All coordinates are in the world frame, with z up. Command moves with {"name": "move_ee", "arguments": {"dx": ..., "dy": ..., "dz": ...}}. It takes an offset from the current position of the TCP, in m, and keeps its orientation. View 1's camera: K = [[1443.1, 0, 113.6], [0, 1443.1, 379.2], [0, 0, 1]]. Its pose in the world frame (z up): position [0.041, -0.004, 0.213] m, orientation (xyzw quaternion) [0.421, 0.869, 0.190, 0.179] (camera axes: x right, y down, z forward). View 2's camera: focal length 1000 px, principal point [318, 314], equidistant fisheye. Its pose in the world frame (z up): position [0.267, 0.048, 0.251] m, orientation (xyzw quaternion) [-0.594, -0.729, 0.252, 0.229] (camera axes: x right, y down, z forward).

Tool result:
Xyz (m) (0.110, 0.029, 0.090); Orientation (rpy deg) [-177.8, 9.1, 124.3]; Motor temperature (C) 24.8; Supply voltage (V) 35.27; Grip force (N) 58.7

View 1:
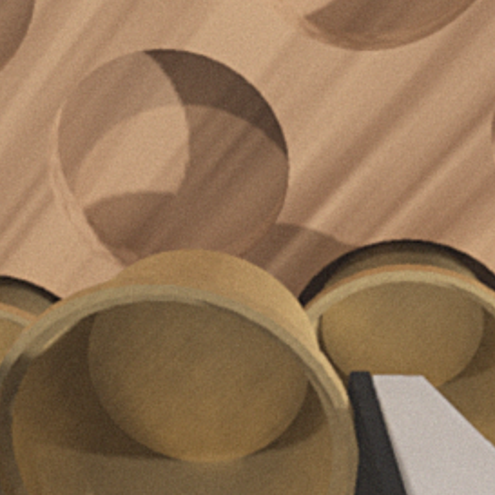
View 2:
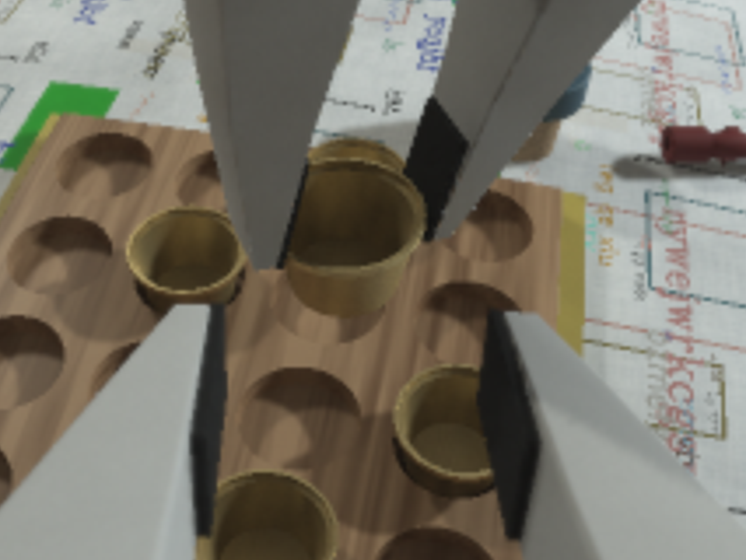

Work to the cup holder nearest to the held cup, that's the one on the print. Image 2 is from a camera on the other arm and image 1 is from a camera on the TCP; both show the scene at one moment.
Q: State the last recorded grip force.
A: 58.7 N
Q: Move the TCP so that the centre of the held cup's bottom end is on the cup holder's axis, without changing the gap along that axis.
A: {"name": "move_ee", "arguments": {"dx": 0.005, "dy": -0.009, "dz": 0.000}}
